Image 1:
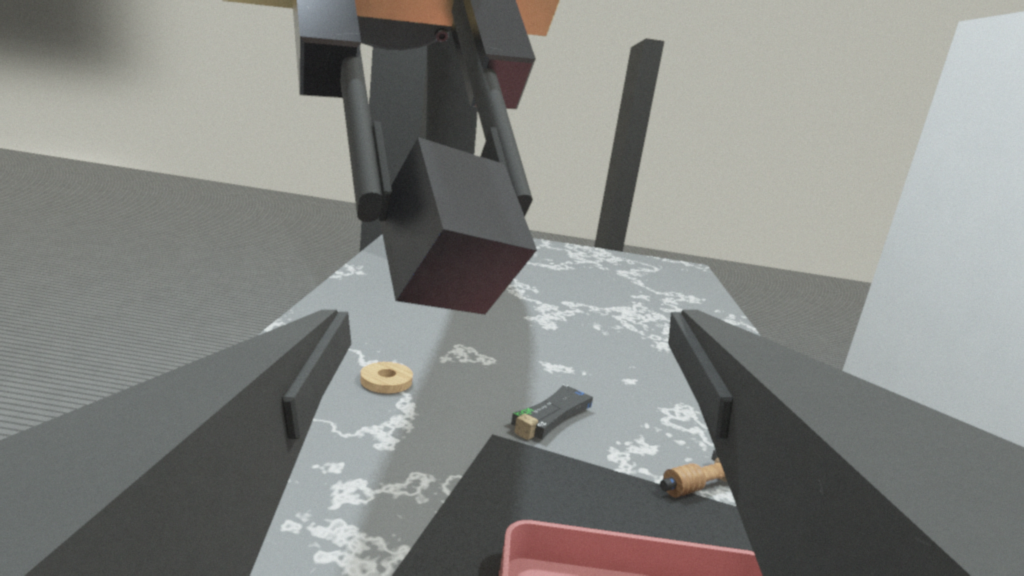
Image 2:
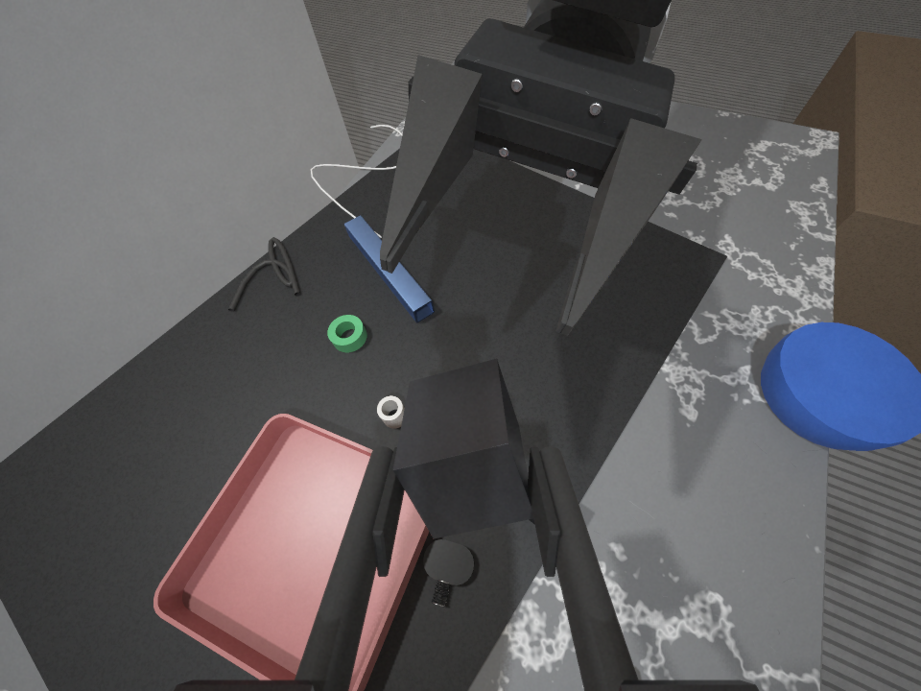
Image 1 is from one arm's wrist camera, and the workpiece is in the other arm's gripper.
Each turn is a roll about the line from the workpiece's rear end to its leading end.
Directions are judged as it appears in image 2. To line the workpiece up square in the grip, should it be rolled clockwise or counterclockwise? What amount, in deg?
clockwise, 17°
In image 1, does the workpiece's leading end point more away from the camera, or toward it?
toward
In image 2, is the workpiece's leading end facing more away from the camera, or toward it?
away
